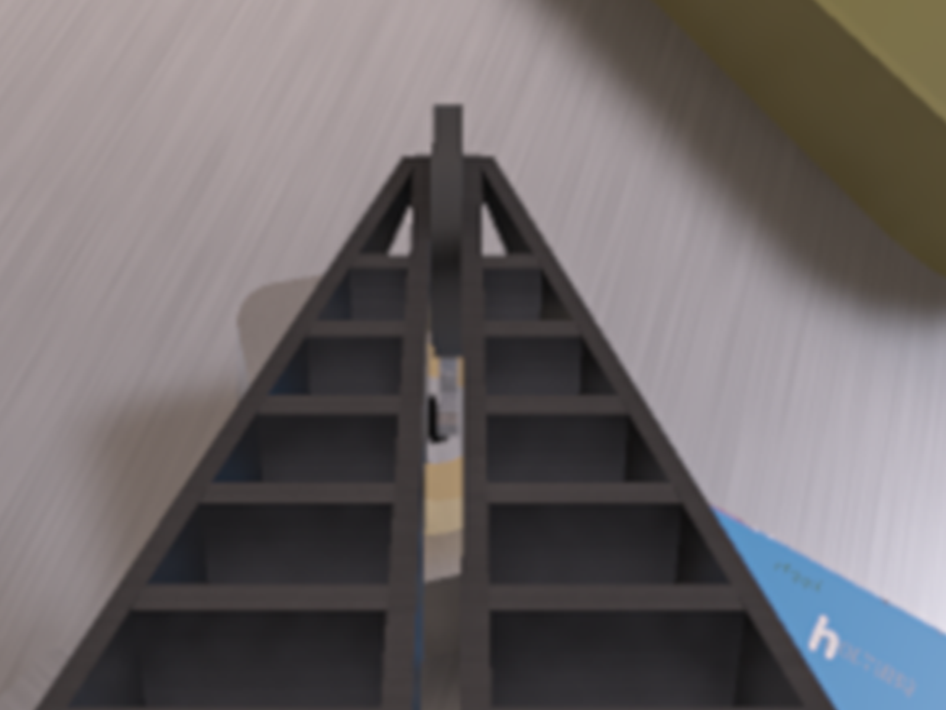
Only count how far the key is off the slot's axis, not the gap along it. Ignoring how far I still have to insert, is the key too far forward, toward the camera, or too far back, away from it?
It's too far forward.

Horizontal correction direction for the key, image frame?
left

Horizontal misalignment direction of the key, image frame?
right

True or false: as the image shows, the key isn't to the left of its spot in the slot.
True

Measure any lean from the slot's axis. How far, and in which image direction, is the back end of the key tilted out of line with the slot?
9° to the left

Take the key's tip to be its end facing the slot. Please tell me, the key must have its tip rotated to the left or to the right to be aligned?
To the left.

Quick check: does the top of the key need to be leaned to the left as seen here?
No.

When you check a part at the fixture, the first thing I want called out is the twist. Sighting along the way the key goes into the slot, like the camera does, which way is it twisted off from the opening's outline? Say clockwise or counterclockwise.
clockwise

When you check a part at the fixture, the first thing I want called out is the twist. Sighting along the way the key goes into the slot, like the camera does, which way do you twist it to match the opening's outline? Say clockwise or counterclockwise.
counterclockwise

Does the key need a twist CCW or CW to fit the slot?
It needs a 17° twist CCW.

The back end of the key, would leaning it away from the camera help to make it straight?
No
